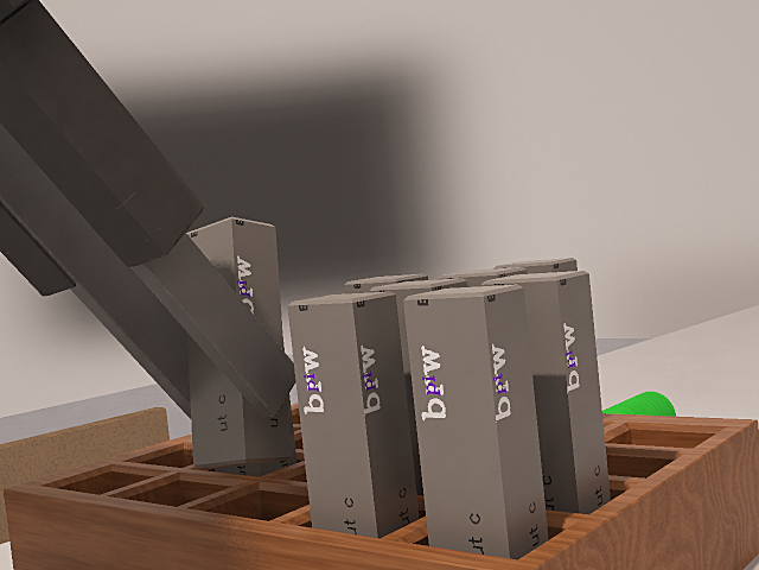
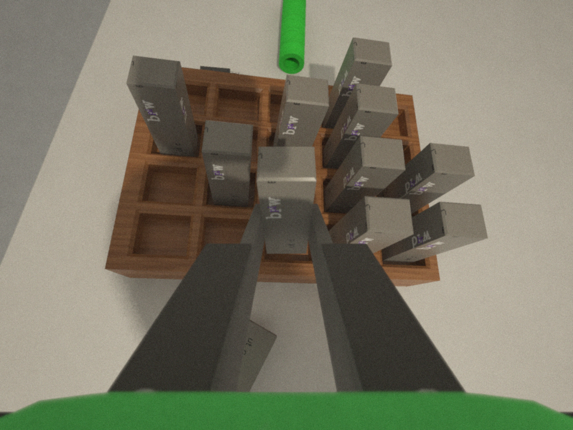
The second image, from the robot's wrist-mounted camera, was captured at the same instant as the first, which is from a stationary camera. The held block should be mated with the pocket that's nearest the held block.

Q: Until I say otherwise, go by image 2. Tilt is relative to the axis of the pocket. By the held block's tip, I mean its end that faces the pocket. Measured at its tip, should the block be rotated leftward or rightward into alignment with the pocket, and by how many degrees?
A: Leftward, 8°
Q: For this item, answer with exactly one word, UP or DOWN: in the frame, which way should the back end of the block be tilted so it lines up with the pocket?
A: DOWN
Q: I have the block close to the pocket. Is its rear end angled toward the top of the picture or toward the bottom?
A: Top
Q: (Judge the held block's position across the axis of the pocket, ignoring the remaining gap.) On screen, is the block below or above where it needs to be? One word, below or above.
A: below
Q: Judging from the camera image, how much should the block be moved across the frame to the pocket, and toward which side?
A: 3.6 mm toward the right
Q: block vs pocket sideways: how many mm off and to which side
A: 3.6 mm, left
